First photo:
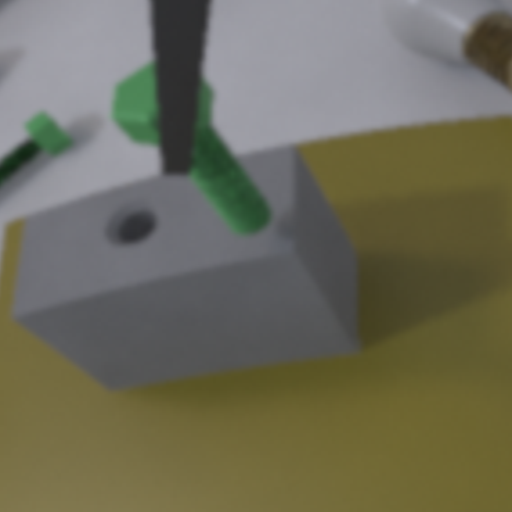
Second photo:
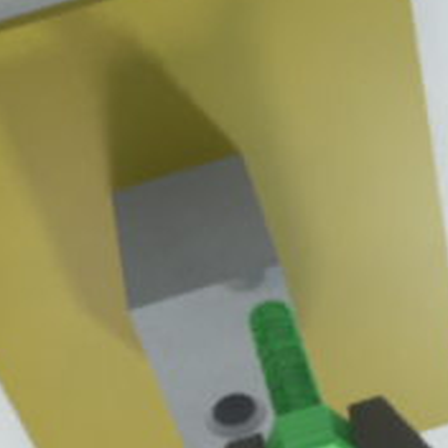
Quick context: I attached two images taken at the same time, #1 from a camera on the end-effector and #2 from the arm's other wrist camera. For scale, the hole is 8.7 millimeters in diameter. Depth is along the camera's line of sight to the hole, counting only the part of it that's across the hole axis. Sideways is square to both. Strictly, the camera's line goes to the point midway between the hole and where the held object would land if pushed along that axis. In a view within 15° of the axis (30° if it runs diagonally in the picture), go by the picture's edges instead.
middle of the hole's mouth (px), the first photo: (133, 222)
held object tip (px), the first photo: (251, 219)
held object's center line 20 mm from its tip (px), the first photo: (200, 150)
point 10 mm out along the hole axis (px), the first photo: (106, 194)
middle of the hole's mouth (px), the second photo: (235, 416)
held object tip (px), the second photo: (269, 316)
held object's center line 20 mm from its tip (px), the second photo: (294, 396)
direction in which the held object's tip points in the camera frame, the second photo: [-0.19, -0.59, 0.79]
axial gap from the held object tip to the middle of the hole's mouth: 6.1 mm
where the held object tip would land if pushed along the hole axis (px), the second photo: (263, 295)
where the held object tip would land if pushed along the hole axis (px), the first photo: (265, 237)
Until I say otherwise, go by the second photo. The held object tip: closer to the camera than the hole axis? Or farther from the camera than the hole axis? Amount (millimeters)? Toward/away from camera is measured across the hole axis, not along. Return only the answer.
27.1 mm closer
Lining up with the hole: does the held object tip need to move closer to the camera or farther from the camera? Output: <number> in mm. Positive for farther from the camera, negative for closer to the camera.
27.1
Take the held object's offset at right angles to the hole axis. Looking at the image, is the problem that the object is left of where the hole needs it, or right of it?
It's right of it.
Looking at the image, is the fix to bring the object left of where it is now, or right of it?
The fix is to bring it left.
